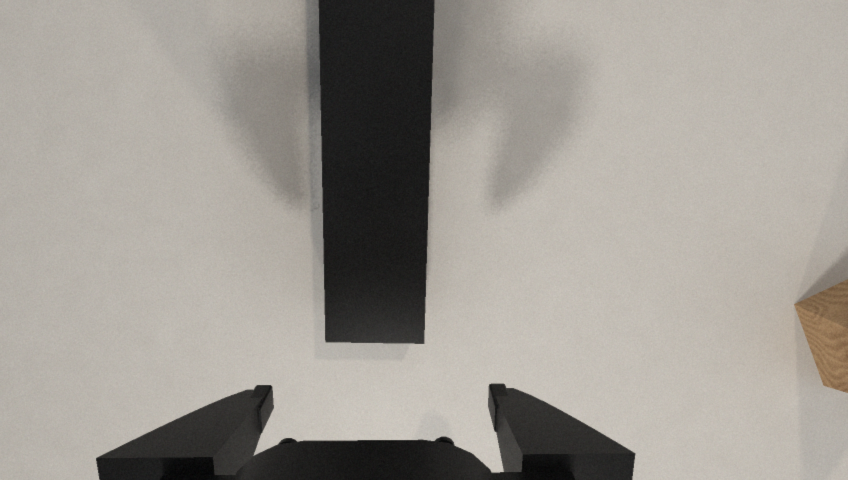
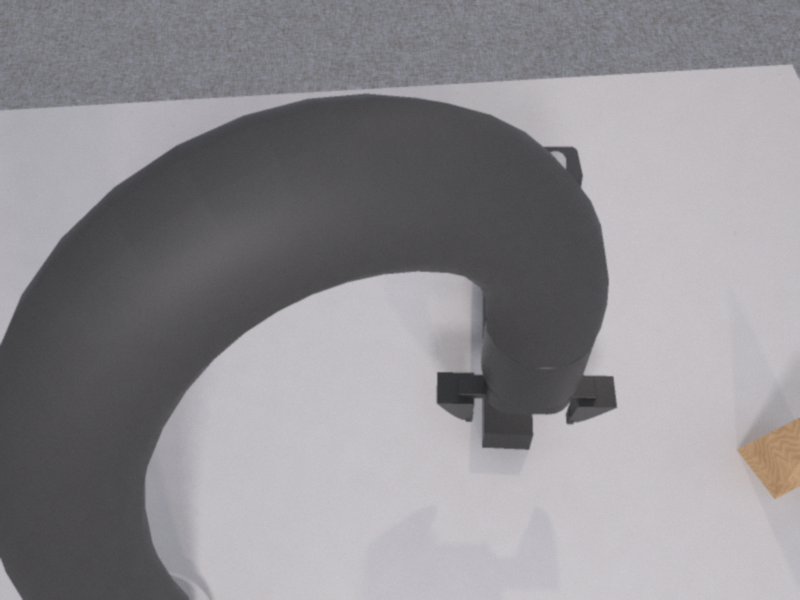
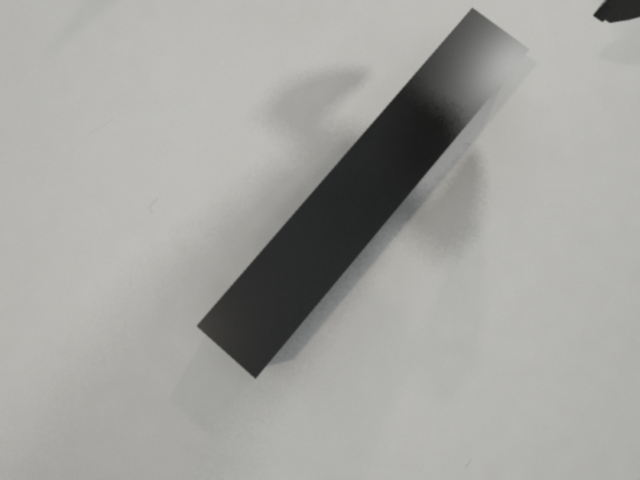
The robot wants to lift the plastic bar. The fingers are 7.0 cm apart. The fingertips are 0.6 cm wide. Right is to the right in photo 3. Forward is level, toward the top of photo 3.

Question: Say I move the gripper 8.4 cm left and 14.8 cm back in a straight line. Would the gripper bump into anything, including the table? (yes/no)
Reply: no
